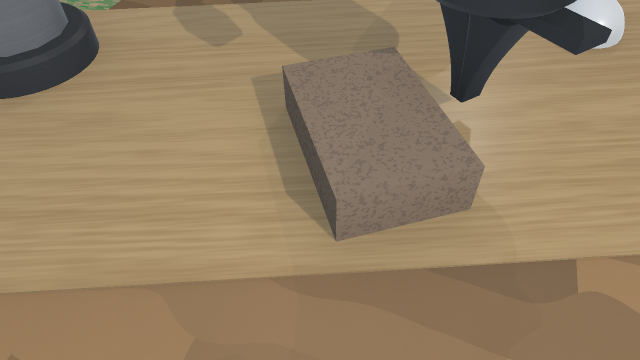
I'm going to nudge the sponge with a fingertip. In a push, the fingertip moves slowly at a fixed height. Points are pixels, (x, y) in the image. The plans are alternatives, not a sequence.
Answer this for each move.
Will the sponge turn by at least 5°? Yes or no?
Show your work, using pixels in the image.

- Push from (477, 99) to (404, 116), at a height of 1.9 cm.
Center of mass: (368, 131)
The line of the push goes through the center of mass.
That leaves almost no lever to turn it.
Answer: No

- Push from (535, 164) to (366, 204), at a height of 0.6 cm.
Center of mass: (368, 131)
Looking along the push, its line passes 3.7 cm left of the center of mass.
Pushing on the left turns it clockwise.
Answer: Yes

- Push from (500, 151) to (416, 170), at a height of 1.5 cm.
Center of mass: (368, 131)
Looking along the push, its line passes 3.2 cm left of the center of mass.
Pushing on the left turns it clockwise.
Answer: Yes

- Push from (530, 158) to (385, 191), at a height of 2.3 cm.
Center of mass: (368, 131)
Looking along the push, its line passes 4.7 cm left of the center of mass.
Pushing on the left turns it clockwise.
Answer: Yes

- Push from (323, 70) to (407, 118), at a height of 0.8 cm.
Center of mass: (368, 131)
Looking along the push, its line passes 2.7 cm left of the center of mass.
Pushing on the left turns it clockwise.
Answer: Yes

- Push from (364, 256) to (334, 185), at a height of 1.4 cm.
Center of mass: (368, 131)
Looking along the push, its line passes 2.6 cm left of the center of mass.
Pushing on the left turns it clockwise.
Answer: Yes
